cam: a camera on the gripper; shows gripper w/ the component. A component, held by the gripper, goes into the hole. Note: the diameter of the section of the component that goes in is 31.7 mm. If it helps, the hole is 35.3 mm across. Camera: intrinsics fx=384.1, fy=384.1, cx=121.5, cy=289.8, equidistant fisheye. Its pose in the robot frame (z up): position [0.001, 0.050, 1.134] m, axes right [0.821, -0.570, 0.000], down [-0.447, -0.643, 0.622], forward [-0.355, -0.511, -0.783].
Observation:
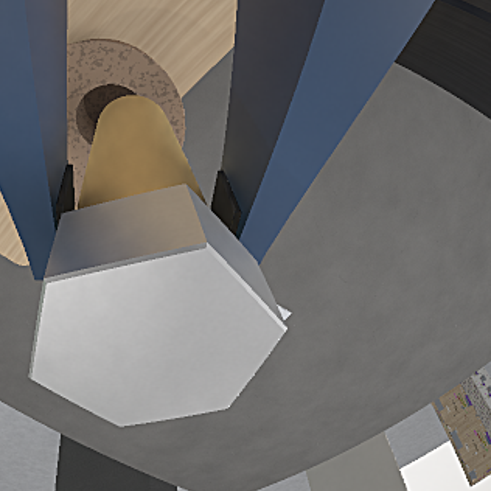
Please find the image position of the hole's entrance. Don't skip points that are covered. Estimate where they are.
[110, 118]
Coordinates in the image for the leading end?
[132, 128]
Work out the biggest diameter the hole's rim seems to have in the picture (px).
70 px
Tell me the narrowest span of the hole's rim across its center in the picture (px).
66 px
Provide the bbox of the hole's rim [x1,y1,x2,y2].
[75, 84, 146, 150]
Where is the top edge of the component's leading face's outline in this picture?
[133, 98]
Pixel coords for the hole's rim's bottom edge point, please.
[111, 150]
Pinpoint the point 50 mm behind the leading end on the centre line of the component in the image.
[136, 165]
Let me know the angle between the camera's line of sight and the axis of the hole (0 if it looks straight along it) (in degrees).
13 degrees
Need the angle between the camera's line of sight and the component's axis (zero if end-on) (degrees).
14 degrees
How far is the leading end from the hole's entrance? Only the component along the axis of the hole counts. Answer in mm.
Can't tell exactly from nearly end-on: probably 12 to 33 mm. A side view would settle it.
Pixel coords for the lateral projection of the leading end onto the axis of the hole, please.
[109, 128]
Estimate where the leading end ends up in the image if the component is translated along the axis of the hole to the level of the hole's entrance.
[131, 117]
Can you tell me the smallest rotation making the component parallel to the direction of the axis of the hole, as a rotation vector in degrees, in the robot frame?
[0, 0, 0]
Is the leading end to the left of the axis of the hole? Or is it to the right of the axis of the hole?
Right
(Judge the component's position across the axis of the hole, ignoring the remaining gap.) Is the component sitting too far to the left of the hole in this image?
No
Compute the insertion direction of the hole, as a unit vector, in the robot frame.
[0.00, 0.00, -1.00]
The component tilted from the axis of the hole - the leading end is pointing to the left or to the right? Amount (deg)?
0 degrees
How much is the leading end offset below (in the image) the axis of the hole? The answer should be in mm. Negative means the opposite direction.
-0.1
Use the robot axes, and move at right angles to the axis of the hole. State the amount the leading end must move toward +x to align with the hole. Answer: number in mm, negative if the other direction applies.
-8.5
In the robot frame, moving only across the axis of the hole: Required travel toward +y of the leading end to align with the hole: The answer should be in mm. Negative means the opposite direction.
+5.8
